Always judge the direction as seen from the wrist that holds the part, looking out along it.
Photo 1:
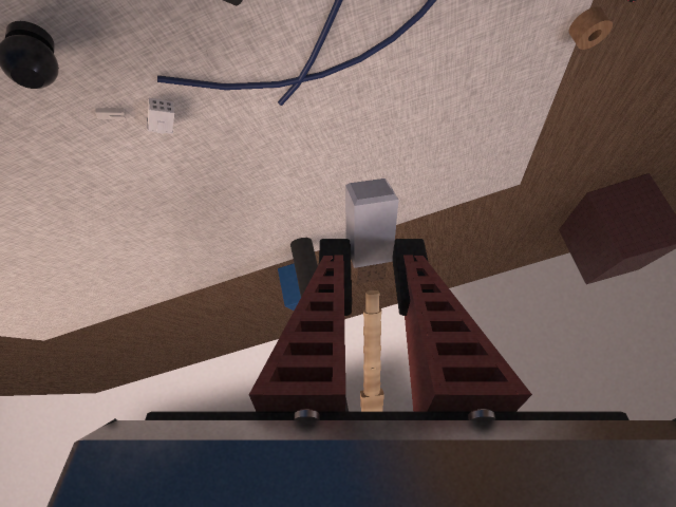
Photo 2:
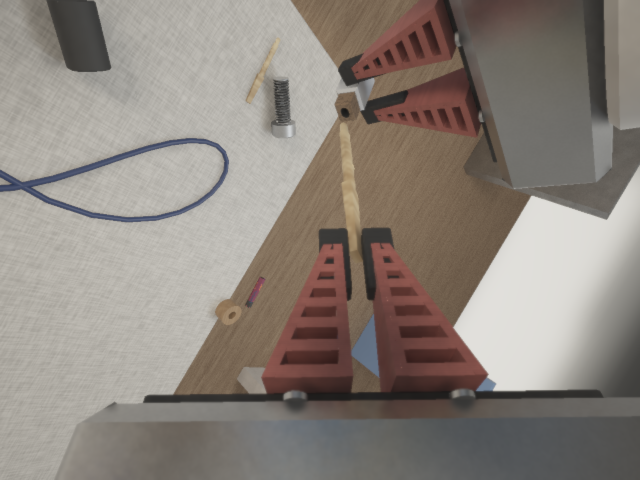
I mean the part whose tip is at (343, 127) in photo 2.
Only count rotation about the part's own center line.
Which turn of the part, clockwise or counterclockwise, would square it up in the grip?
clockwise
